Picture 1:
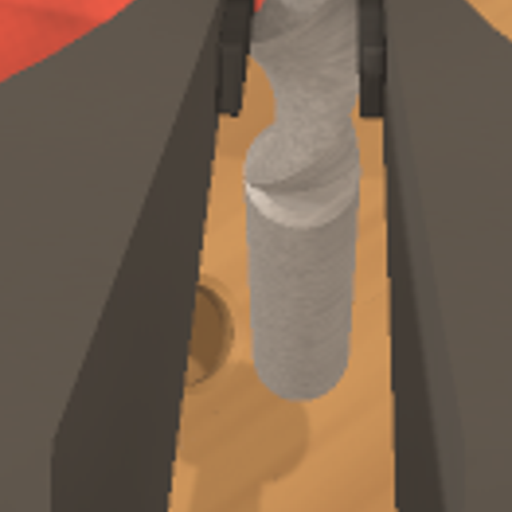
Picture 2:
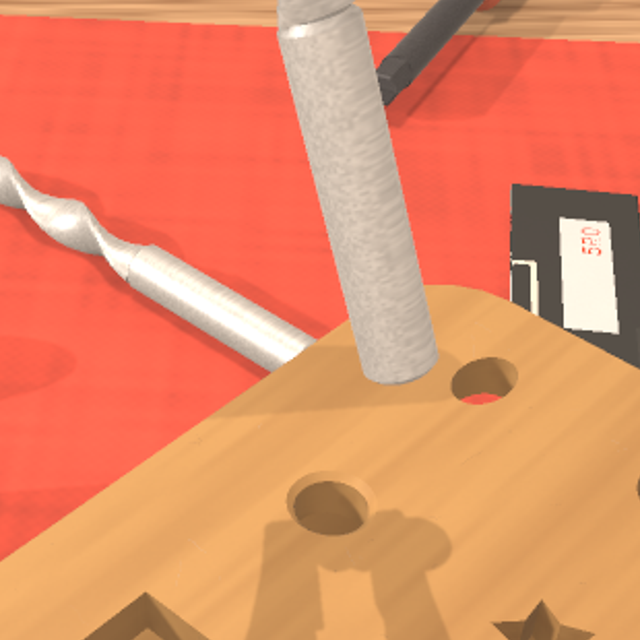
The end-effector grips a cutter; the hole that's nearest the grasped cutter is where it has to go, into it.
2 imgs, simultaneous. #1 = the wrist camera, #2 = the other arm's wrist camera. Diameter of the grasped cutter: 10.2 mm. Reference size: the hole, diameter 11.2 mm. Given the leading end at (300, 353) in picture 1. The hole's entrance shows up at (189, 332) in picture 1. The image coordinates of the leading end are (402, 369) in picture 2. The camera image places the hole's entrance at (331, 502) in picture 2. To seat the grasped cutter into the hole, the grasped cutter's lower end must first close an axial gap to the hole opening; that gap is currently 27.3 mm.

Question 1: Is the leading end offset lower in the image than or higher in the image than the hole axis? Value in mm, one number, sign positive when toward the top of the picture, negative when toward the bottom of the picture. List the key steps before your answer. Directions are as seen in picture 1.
Leading end at (300, 353), hole at (189, 332)
Gap along the axis ≈ 27.3 mm
Pushed straight in, it lands at (246, 363)
Its miss has a component of 30.1 px toward the bottom of the picture
Scale that way ≈ 9.23 px/mm
Offset = 30.1 / 9.23 = 3.3 mm
Answer: -3.3
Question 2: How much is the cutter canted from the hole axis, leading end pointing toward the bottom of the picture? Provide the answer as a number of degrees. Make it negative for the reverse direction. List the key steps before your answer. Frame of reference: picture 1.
Leading end at (300, 353)
50 mm back along its center line: (302, 154)
If it were straight, that would be at (443, 328)
The difference has a component of 174.4 px toward the top of the picture
At about 12.56 px/mm, that's 174.4 / 12.56 = 13.9 mm
Its tail end leans asin(13.9 / 50) = 16° that way, so its leading end points toward the bottom of the picture
Answer: 16
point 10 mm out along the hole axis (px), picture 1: (205, 328)
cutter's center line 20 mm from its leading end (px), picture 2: (369, 232)
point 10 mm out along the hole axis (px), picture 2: (336, 453)
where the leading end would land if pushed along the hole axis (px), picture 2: (382, 510)
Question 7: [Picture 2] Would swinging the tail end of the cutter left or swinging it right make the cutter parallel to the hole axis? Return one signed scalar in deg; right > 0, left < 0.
18
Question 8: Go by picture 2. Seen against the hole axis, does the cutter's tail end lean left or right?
left
